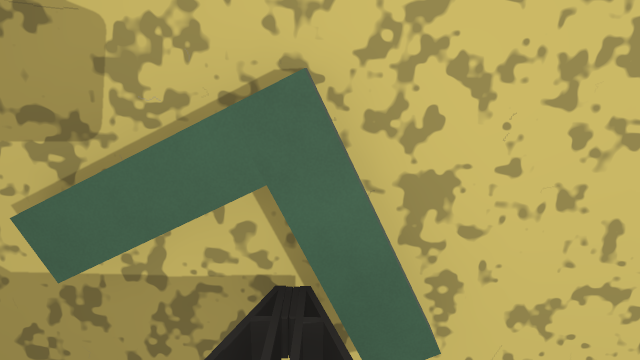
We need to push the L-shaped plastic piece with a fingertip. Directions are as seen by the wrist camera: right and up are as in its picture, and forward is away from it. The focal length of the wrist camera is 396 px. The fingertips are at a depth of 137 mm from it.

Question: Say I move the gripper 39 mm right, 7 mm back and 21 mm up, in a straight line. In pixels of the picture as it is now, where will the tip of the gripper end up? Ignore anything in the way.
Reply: [410, 246]

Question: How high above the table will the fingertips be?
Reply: 9 mm

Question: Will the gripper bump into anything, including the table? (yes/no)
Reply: yes
